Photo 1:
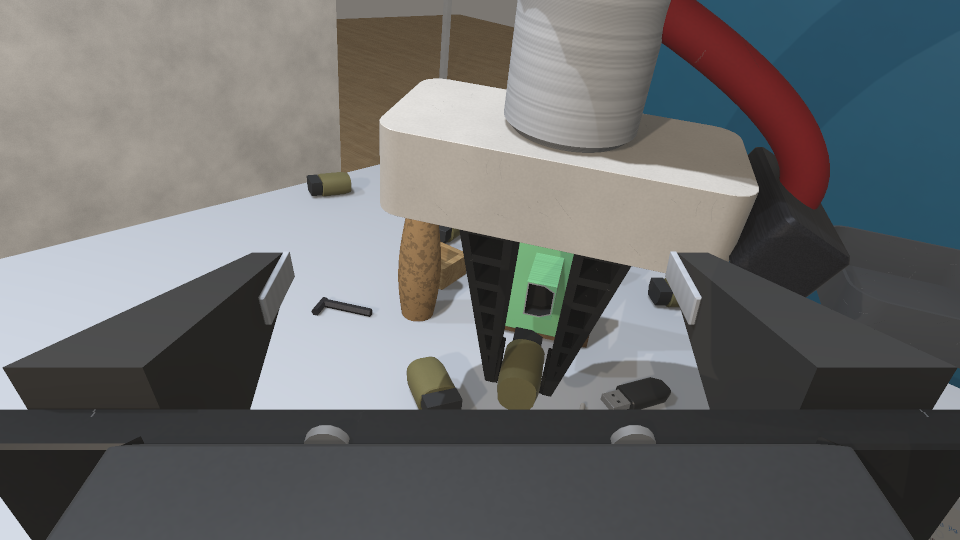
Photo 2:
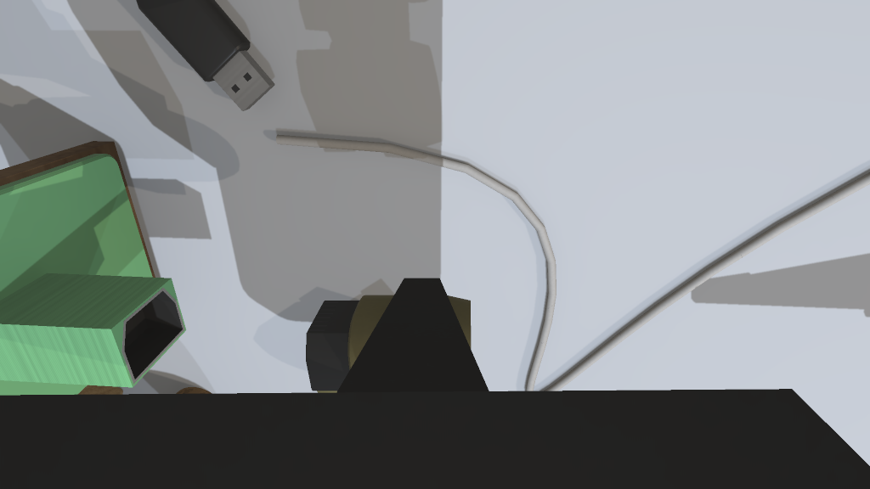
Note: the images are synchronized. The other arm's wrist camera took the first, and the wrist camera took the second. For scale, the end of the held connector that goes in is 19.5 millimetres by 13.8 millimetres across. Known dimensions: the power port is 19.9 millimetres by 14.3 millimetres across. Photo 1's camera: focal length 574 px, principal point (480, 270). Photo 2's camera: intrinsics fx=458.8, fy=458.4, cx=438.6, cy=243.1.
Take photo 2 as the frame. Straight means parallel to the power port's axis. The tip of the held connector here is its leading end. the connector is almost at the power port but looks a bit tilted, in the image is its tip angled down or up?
its tip is angled down.
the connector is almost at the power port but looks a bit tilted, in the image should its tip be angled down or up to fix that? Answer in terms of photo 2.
its tip should be angled up.
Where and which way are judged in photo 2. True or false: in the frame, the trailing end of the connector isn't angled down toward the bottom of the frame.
True
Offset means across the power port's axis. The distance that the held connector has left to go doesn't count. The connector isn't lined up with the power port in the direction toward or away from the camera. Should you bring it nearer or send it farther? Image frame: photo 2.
Farther
